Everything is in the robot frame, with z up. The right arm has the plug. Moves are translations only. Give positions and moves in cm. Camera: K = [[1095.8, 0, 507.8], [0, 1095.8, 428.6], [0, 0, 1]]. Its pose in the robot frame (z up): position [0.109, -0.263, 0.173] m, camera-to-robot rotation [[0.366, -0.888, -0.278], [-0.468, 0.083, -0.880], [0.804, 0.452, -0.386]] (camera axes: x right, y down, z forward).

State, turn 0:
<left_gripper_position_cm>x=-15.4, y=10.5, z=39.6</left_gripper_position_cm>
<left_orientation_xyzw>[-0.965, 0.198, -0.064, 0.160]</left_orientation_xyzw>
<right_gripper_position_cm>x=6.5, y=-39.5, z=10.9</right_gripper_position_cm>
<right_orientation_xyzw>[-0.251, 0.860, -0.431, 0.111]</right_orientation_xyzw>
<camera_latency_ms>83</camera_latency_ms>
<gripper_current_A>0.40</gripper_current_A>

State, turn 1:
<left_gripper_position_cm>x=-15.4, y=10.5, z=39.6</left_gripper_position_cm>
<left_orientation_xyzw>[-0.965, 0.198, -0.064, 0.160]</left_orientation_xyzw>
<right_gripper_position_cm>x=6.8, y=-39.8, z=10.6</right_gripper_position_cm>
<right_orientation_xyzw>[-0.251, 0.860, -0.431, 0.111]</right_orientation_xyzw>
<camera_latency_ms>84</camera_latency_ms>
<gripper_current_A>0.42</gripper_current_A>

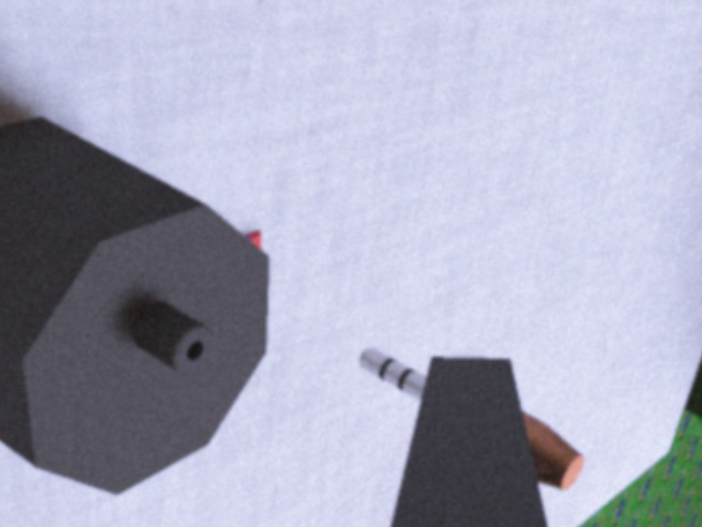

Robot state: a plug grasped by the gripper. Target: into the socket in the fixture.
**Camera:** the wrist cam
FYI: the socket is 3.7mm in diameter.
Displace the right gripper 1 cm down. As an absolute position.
x=6.8, y=-39.8, z=9.6
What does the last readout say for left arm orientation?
[-0.965, 0.198, -0.064, 0.160]
